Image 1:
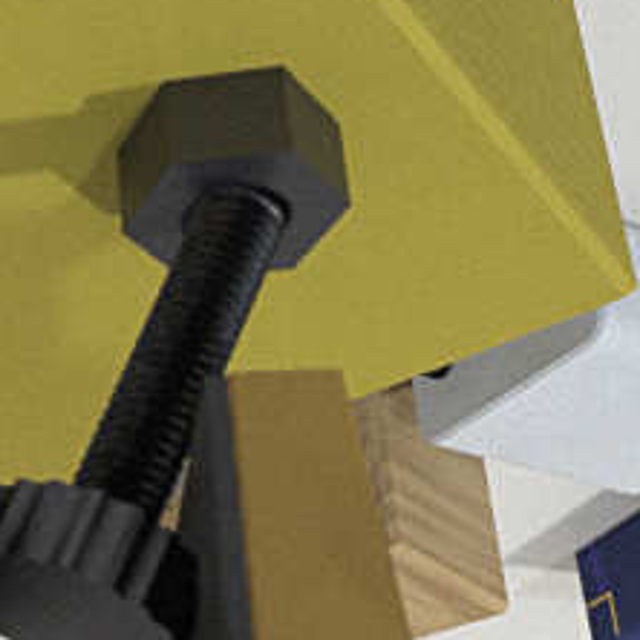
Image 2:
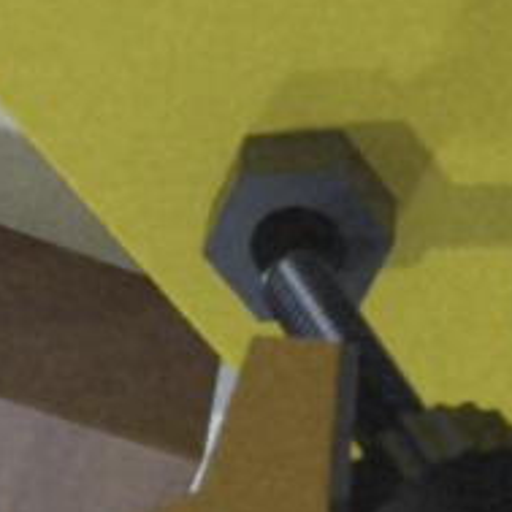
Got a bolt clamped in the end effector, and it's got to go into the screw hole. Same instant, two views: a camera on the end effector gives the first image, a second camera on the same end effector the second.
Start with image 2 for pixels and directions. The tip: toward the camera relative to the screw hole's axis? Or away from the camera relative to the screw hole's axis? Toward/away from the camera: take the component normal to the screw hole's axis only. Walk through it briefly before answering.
Image 2: tip at (294, 280), screw hole at (297, 248)
Image 1: tip at (243, 215), screw hole at (235, 219)
Let g be the gap along the axis, d the offset away from image 2's camera, and s the offset to the right in image 2
s ≈ 0.0 mm
In image 2 it looks 2.5 mm out along the axis: 0.51 g + 0.86 d = 2.5
In image 1 it looks -0.2 mm out along the axis: 0.81 g - 0.57 d - 0.14 s = -0.2
Solving: g = 1.3 mm, d = 2.2 mm
So: away
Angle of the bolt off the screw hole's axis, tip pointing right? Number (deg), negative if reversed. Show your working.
Tip at (294, 280)
20 mm back along its center line: (393, 429)
If it were straight, that would be at (276, 428)
The difference has a component of 117.1 px right
At about 14.14 px/mm, that's 117.1 / 14.14 = 8.3 mm
Its rear end leans asin(8.3 / 20) = 25° that way, so its tip points left
So: -25
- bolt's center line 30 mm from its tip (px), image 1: (73, 598)
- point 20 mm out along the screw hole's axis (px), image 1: (263, 485)
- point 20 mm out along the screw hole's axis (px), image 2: (280, 392)
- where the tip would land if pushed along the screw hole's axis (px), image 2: (295, 271)
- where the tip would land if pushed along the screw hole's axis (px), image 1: (241, 199)
